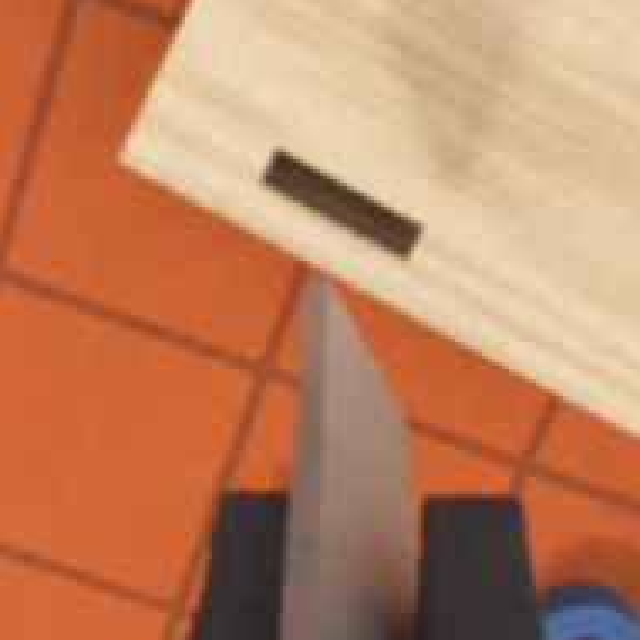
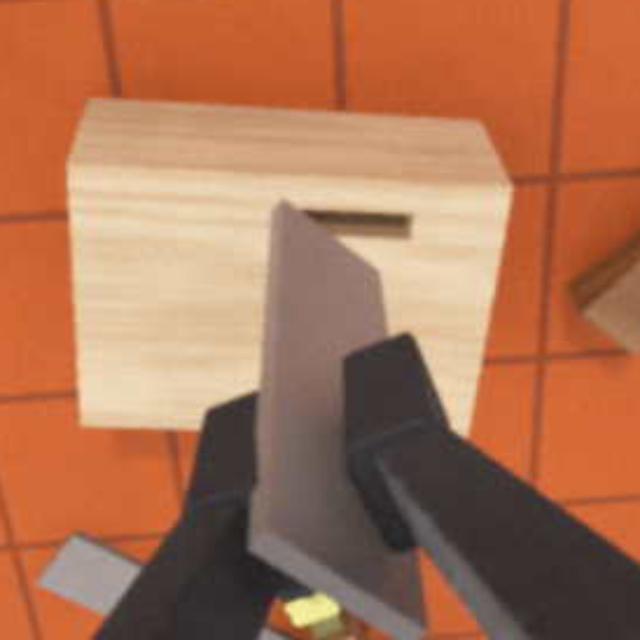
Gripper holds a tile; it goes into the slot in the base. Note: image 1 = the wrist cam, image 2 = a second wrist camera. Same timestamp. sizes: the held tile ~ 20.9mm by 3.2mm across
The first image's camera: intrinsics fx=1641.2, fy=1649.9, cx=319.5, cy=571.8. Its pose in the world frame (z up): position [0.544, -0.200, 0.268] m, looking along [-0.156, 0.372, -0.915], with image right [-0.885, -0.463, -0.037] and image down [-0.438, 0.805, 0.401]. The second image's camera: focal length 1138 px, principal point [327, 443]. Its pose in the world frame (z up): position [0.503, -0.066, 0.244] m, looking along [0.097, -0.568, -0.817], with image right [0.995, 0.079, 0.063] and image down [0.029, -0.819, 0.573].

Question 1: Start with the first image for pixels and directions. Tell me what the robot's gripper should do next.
Swing the tile's tail end 3 deg toward the top of the picture, pivoting on its leading end. Twist it 34 deg anticlockwise, as seen from its tail end. Move the tile 2.5 mm to the left and 12.5 mm toward the top of the picture. Then push it straight in.

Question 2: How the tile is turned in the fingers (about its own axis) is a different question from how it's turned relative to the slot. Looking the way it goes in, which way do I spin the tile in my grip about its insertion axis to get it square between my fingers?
Clockwise

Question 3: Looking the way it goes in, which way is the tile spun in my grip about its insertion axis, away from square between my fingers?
Counterclockwise

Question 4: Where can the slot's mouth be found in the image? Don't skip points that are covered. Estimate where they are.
[342, 205]

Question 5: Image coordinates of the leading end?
[355, 353]

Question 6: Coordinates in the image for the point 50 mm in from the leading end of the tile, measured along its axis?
[358, 525]

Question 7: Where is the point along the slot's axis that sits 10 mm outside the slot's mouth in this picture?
[340, 220]

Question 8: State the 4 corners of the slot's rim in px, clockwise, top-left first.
[277, 147], [424, 227], [406, 261], [259, 183]

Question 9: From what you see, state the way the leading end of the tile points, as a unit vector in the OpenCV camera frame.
[0.01, -0.46, 0.89]

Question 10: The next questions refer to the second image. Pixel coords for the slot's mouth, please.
[353, 225]

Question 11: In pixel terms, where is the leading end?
[326, 241]

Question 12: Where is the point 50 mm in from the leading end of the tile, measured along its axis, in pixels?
[332, 388]

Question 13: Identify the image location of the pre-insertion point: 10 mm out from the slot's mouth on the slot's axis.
[358, 247]

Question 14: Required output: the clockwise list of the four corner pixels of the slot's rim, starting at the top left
[295, 209], [414, 215], [410, 240], [293, 235]

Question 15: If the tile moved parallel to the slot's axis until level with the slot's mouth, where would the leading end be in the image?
[316, 174]

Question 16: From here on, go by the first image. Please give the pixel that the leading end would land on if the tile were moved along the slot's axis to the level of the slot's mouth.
[359, 294]

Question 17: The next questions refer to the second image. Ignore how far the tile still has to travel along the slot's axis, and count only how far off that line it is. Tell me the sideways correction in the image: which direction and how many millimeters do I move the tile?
Right, 5.3 mm

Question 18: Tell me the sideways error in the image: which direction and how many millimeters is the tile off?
Left, 5.3 mm

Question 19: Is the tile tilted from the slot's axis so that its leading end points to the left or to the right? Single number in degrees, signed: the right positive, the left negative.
2
